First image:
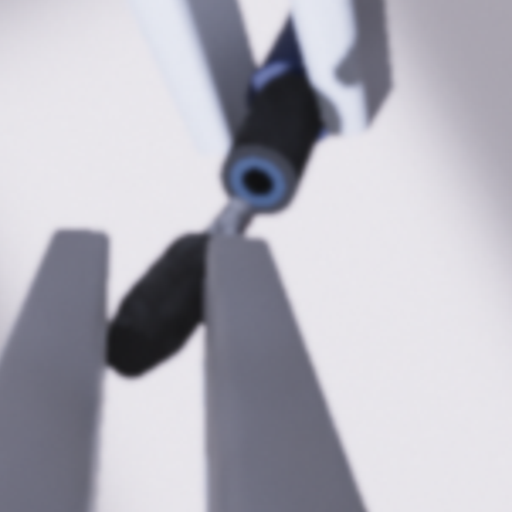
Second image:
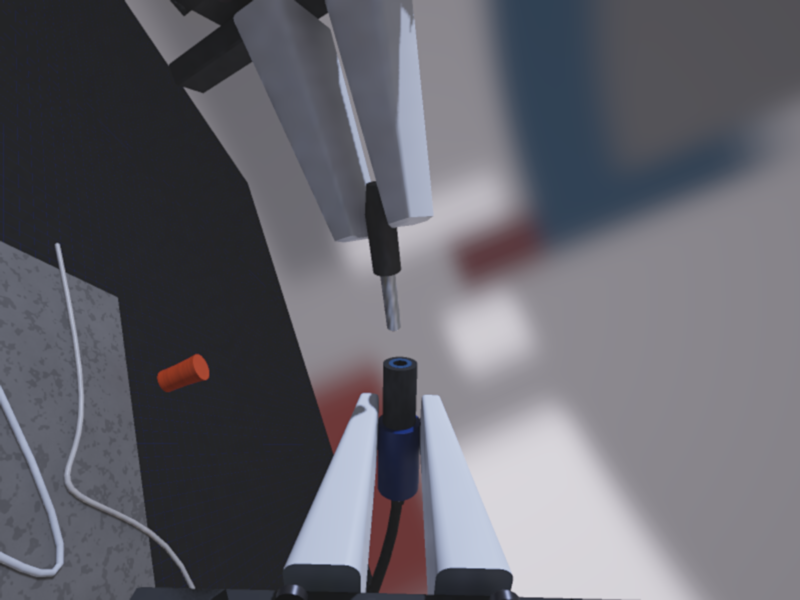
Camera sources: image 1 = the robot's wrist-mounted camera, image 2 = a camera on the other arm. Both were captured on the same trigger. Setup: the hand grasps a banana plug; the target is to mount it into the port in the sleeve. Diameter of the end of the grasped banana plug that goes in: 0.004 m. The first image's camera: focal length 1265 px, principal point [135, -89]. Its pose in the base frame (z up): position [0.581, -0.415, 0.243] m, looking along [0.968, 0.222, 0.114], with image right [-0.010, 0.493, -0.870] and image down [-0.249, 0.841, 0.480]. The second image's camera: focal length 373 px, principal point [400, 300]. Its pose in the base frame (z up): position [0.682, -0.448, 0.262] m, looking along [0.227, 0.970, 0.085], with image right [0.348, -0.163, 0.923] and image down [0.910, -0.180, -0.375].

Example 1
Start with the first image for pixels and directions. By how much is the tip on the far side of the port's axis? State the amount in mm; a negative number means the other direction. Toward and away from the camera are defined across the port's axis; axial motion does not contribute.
-3.4
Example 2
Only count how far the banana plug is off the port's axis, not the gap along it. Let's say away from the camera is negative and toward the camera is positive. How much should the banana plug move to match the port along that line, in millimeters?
-3.4 mm
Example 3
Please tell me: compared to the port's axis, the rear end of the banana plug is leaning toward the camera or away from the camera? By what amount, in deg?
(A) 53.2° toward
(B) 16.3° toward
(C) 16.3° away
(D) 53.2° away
B
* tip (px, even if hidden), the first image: [239, 213]
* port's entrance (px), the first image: [257, 181]
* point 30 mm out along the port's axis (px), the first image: [184, 340]
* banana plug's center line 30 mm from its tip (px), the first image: [162, 310]
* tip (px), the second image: [394, 328]
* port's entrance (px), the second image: [400, 363]
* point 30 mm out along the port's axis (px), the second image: [402, 261]
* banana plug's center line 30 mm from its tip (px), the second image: [381, 225]
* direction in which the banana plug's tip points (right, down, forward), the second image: [0.09, 0.87, 0.49]
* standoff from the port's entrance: 11.7 mm
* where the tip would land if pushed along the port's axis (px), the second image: [393, 367]
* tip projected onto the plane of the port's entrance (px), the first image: [264, 159]
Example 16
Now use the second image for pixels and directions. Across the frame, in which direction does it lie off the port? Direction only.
left
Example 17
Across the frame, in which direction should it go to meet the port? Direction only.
right
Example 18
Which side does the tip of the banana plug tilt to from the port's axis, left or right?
right
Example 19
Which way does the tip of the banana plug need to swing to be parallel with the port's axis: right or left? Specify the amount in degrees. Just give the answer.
left, 6.3°
